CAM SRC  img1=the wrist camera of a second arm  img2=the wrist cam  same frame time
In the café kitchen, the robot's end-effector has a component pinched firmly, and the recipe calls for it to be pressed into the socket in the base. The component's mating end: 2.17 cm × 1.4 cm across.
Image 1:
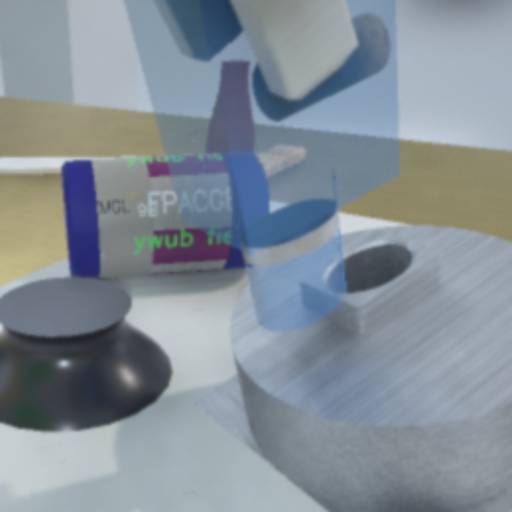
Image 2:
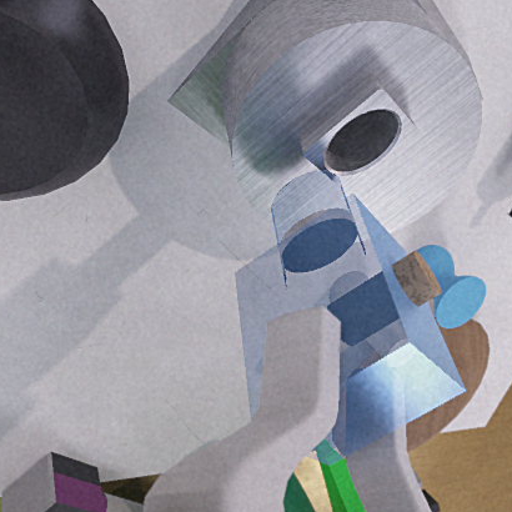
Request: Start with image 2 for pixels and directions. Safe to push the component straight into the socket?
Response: Not yet. Tilt the component's rear end 2° to the far side, pivoting on its tip. Twist it 5° counterclockwise, as seen from its rear end. Move the component 19.6 mm right and 8.8 mm to the near side. Then push it straight in.
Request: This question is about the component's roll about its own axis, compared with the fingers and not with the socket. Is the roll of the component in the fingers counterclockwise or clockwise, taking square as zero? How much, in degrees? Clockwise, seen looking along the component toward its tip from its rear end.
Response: 6° counterclockwise
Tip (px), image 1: (301, 307)
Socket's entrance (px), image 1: (369, 265)
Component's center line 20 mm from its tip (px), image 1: (289, 226)
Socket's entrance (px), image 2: (362, 143)
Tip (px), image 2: (305, 195)
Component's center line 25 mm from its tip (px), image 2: (322, 257)
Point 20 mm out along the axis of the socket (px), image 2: (384, 190)
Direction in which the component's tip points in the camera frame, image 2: [-0.27, -0.69, 0.67]
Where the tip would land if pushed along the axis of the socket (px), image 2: (304, 193)
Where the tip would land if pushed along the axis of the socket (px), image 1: (302, 311)
